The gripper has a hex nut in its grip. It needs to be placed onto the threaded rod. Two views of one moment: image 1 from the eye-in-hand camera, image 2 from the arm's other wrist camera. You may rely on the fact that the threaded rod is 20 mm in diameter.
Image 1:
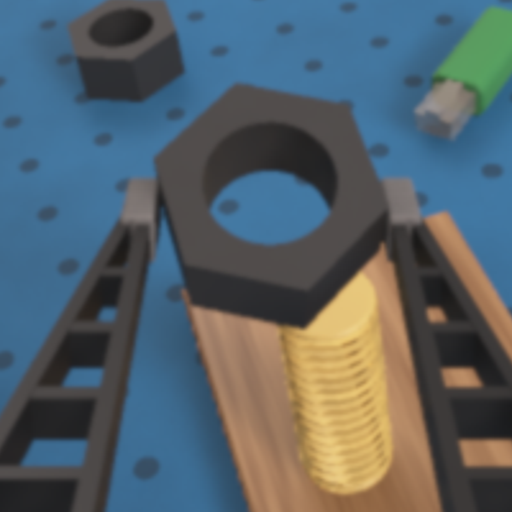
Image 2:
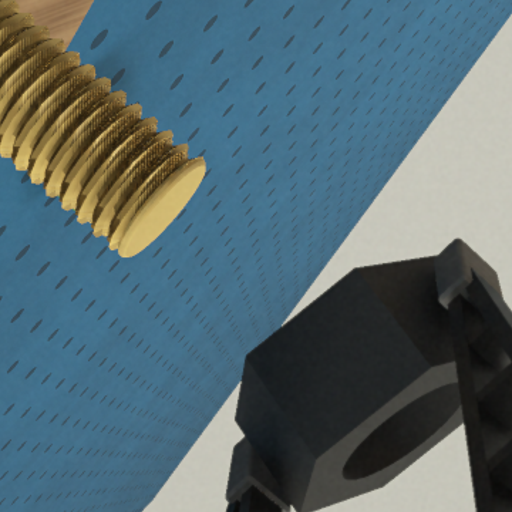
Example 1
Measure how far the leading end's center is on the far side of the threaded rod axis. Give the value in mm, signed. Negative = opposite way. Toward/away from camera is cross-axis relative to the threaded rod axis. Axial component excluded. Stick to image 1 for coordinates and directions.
-12
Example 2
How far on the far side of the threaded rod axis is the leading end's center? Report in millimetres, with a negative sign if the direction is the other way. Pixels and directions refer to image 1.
-12
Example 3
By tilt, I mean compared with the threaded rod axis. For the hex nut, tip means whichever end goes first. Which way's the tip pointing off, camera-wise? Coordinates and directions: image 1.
Away from the camera.
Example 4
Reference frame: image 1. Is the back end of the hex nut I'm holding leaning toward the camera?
Yes.
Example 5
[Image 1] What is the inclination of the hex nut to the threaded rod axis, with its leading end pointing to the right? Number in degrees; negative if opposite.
-5
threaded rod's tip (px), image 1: (324, 298)
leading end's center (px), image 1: (269, 227)
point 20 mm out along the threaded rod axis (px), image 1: (313, 222)
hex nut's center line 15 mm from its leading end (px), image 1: (269, 187)
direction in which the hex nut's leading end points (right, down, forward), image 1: [0.00, 0.54, 0.84]
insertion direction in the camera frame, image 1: [0.12, 0.79, 0.59]
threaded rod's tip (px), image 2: (166, 211)
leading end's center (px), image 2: (335, 336)
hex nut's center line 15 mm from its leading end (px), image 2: (397, 420)
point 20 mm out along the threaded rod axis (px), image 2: (266, 295)
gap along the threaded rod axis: 32 mm
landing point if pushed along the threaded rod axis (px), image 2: (160, 188)
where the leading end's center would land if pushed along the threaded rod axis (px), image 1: (291, 356)
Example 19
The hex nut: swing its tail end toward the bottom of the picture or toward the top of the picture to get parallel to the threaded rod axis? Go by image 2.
up
